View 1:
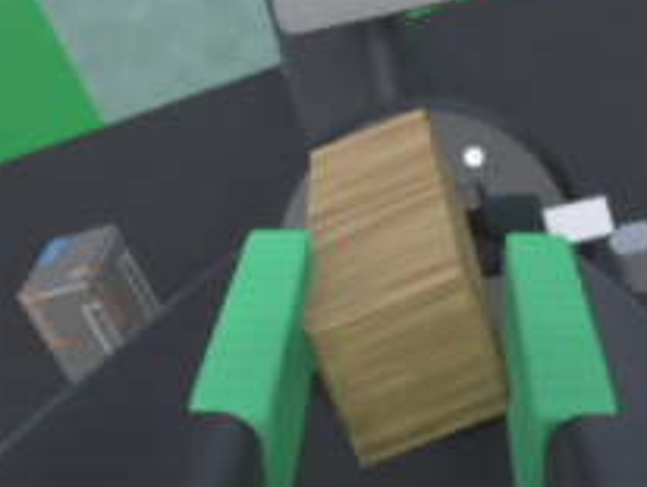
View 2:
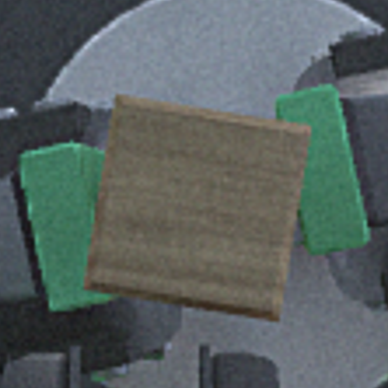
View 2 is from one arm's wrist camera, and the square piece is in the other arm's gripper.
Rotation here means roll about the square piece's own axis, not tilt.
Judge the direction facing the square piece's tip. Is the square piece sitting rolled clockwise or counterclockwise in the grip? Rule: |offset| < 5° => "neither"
Clockwise
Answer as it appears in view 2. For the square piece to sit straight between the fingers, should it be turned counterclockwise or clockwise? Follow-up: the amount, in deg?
Counterclockwise, 22°
